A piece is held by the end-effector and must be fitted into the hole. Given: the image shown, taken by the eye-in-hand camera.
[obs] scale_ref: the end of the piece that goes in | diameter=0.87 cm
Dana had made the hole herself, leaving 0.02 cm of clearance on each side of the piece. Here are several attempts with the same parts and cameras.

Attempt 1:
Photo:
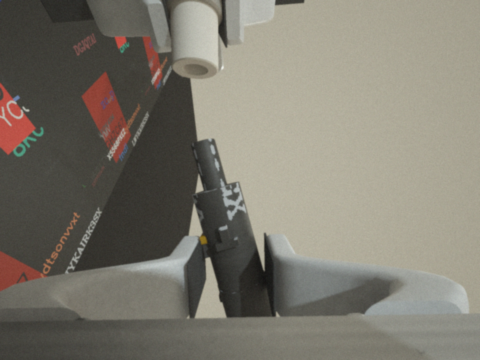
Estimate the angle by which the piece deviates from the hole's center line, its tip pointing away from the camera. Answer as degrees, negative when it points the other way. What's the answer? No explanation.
3
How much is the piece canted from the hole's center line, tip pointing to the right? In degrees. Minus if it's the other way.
-15

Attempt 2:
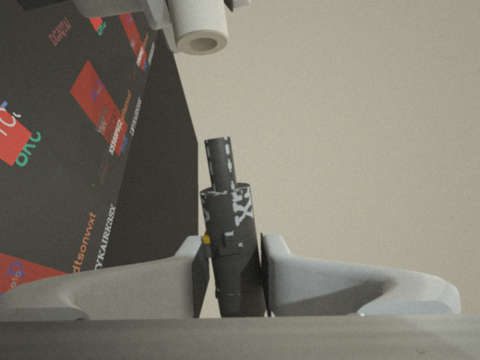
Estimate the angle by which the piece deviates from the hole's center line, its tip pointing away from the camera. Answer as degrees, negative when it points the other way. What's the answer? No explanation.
0
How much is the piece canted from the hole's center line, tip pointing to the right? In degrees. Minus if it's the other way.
0

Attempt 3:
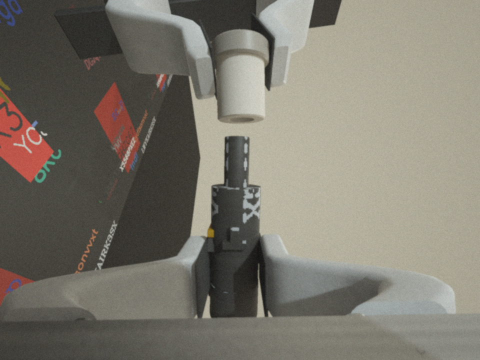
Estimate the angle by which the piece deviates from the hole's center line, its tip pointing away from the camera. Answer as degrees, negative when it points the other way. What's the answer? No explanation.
0
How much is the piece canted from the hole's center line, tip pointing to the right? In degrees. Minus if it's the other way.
3
